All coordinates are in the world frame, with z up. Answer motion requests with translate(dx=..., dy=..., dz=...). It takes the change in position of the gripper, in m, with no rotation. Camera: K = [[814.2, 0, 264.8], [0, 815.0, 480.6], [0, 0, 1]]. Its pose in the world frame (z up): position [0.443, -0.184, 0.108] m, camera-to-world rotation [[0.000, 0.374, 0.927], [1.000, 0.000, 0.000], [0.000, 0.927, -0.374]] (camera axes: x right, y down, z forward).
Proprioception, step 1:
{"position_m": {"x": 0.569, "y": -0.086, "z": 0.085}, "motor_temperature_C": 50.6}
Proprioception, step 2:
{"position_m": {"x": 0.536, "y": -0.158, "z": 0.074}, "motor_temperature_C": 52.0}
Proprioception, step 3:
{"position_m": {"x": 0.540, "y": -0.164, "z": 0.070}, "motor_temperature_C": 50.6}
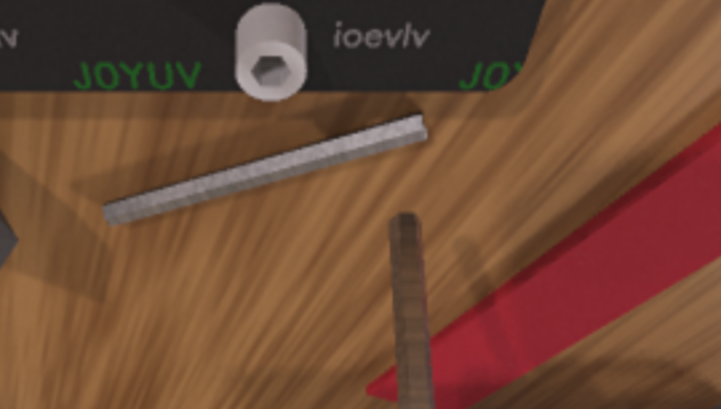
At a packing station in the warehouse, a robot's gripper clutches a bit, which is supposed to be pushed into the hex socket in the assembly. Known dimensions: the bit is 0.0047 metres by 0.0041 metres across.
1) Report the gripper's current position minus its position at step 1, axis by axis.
{"x": -0.029, "y": -0.078, "z": -0.015}

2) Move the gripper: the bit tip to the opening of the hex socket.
translate(dx=-0.016, dy=-0.019, dz=-0.011)
